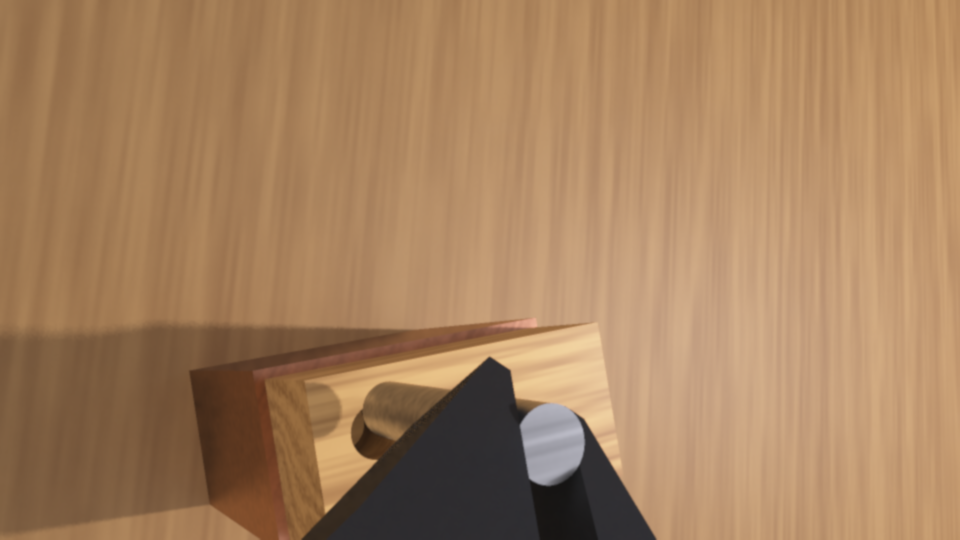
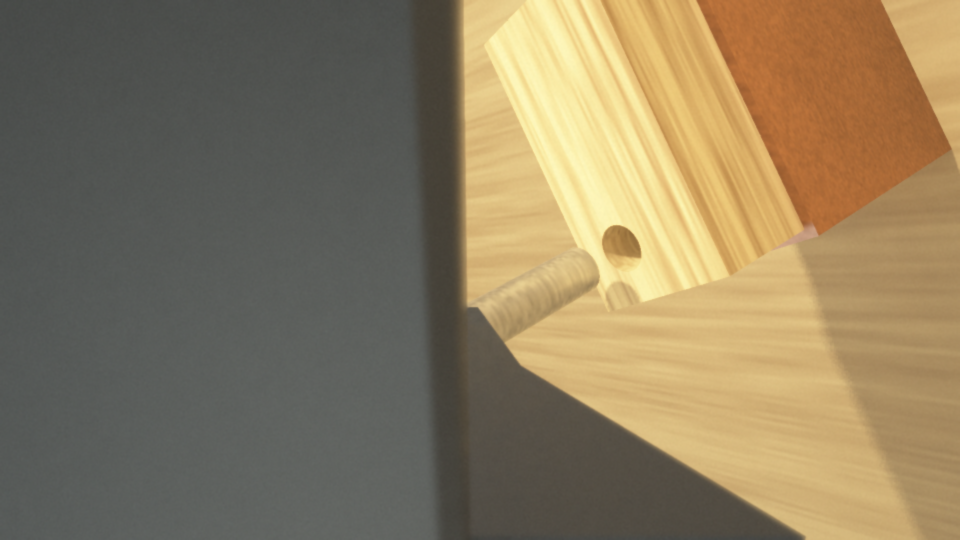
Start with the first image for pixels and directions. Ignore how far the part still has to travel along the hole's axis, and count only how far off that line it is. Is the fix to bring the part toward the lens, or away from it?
Away from the lens, 1.4 mm.
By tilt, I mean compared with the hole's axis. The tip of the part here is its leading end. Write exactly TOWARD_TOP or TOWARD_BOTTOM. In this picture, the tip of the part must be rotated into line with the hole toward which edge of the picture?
TOWARD_BOTTOM
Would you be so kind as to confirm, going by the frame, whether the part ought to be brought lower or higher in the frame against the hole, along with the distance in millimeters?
Lower, 3.2 mm
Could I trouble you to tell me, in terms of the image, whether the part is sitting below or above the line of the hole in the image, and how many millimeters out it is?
Above, 3.2 mm
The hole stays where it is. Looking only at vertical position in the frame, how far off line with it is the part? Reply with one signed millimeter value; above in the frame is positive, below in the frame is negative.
+3.2 mm
